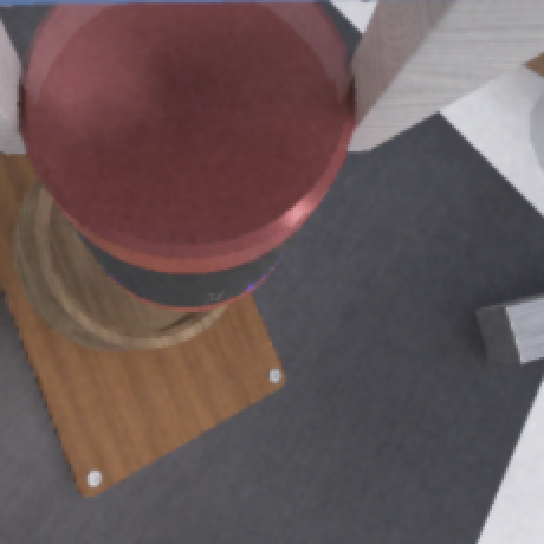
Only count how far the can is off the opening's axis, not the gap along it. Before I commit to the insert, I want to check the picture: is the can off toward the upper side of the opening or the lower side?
It's off toward the upper side in the picture.
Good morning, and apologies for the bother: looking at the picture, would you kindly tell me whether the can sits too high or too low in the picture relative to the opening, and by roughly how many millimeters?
Too high, by 1.4 mm
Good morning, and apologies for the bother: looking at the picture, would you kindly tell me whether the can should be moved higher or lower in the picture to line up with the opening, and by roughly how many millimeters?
Lower, by 1.4 mm
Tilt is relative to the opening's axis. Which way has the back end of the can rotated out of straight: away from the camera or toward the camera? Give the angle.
Toward the camera, 22°
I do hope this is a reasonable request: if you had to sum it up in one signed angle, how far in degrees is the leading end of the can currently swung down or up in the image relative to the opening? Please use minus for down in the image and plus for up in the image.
-12°
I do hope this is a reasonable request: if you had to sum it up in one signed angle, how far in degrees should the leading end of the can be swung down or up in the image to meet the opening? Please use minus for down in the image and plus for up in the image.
+12°
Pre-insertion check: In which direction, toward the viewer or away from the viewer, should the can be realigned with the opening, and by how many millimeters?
Toward the viewer, 1.5 mm
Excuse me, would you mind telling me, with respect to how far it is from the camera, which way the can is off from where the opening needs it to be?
Too far from the camera
